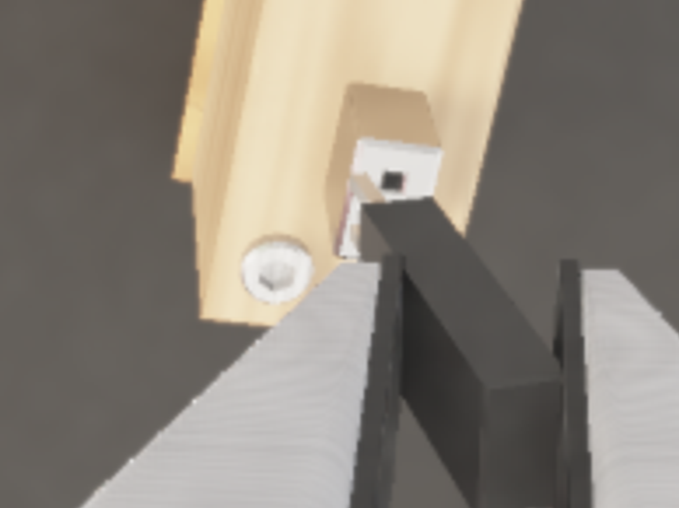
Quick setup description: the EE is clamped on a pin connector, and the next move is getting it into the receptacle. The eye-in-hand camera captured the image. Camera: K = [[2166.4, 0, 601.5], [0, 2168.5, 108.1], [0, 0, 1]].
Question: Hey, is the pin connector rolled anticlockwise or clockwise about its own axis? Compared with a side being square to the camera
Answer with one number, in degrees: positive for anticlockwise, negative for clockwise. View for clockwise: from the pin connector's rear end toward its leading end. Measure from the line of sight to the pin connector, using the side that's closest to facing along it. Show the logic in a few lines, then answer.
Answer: Across its leading end, its midline runs from (350, 206) to (366, 205)
Square to the camera, that would run from (351, 210) to (364, 201)
So it's rolled about 31° clockwise
Answer: -31
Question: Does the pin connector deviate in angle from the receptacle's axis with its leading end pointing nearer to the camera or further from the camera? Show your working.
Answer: If it were straight, the pin connector would be seen about 30° from end-on
It's seen about 28° from end-on
Its rear end leans 30 - 28 = 2° nearer to the camera, so its leading end points further from the camera
Answer: further
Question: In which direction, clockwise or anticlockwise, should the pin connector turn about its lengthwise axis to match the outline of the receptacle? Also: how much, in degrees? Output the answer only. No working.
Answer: clockwise, 10°
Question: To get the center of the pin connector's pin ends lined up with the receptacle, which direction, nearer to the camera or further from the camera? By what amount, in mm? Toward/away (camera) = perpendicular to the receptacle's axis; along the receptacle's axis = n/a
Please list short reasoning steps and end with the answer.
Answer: Leading end at (358, 206), receptacle at (388, 205)
Gap along the axis ≈ 8.0 mm
Pushed straight in, it lands at (346, 148)
Its miss has a component of 65.2 px nearer to the camera
Scale that way ≈ 13.02 px/mm
Offset = 65.2 / 13.02 = 5.0 mm
Answer: further, 5.0 mm
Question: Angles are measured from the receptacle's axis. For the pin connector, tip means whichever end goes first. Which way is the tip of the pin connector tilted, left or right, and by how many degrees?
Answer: Left, 11 degrees
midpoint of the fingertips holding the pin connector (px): (478, 332)
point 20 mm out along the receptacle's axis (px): (424, 367)
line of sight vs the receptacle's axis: 30°
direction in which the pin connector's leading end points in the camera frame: [-0.36, -0.35, 0.86]
